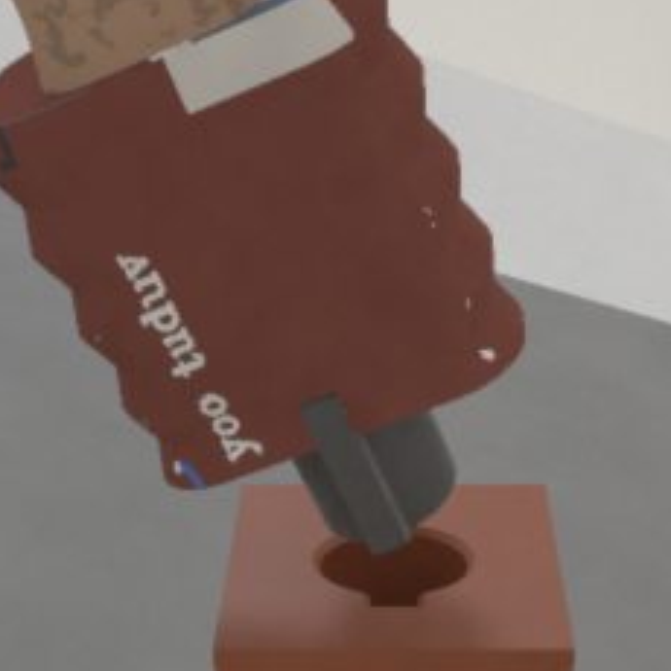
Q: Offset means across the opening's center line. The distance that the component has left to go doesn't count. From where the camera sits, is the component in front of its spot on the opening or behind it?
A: in front
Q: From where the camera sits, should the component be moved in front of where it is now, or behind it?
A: behind
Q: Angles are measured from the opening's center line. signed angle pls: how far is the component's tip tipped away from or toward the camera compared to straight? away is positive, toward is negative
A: +10°
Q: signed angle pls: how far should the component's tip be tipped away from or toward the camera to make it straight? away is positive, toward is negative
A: -10°
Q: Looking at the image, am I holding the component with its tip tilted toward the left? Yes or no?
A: No
